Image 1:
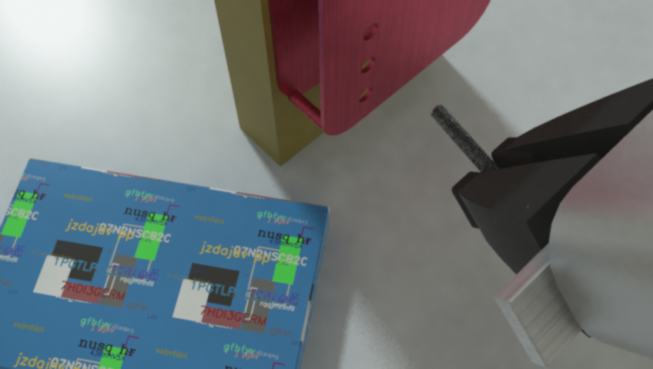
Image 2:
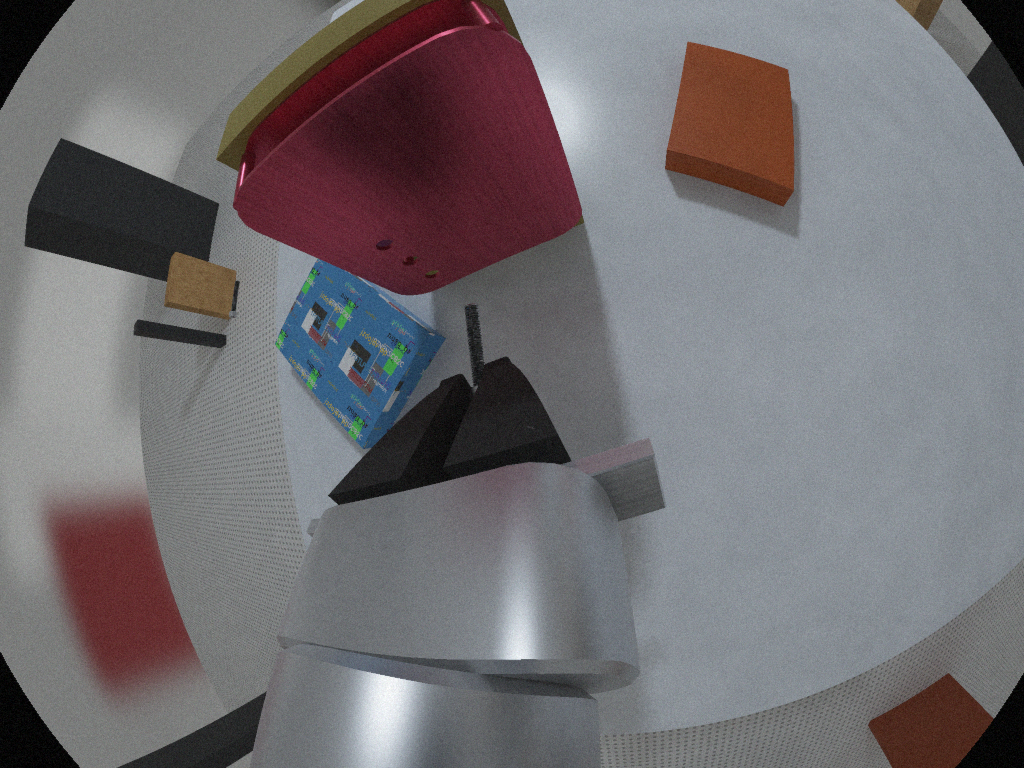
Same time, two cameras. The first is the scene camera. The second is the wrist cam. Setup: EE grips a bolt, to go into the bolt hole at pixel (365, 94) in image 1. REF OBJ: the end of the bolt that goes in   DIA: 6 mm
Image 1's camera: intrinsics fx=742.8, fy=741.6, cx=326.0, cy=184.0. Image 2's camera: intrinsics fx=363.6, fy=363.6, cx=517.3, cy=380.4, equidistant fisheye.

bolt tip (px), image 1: x=436, y=109
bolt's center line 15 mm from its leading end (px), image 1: x=462, y=139
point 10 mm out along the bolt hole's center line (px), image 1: x=385, y=111
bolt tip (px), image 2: x=471, y=305
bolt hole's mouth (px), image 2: x=432, y=274
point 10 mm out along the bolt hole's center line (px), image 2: x=437, y=294
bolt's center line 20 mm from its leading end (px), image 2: x=476, y=353
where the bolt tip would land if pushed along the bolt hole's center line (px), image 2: x=458, y=261
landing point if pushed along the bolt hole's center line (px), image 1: x=392, y=73

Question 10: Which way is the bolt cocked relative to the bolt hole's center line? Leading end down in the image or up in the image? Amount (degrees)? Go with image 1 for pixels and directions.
8 degrees up

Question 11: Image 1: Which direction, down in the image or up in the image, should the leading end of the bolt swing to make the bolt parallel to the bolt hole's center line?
down

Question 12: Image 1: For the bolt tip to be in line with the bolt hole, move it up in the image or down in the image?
down

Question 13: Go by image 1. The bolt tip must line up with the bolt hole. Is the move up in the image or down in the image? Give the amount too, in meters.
0.0121 m down

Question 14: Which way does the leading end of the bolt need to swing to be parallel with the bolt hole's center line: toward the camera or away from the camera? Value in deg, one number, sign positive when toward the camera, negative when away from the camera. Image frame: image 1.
5

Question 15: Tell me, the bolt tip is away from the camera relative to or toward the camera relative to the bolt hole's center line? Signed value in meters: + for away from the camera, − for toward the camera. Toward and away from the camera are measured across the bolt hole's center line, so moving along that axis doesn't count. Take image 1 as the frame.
0.0061

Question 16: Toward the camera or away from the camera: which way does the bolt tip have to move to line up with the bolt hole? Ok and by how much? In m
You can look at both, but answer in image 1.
0.0061 m toward

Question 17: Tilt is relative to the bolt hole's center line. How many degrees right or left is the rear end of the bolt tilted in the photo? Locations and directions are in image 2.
9° left.

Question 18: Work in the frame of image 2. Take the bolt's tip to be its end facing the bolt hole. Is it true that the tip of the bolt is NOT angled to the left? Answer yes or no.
yes

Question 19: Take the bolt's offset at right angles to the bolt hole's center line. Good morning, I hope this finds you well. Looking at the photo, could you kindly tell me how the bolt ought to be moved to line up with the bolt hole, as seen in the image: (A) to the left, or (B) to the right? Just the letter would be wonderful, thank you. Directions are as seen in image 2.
A

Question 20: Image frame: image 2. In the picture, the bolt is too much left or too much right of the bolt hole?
Too much right

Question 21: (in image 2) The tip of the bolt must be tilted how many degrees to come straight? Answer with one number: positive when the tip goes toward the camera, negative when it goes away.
-3°

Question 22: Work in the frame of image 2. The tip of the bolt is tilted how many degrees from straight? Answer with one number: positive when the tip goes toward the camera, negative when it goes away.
+3°
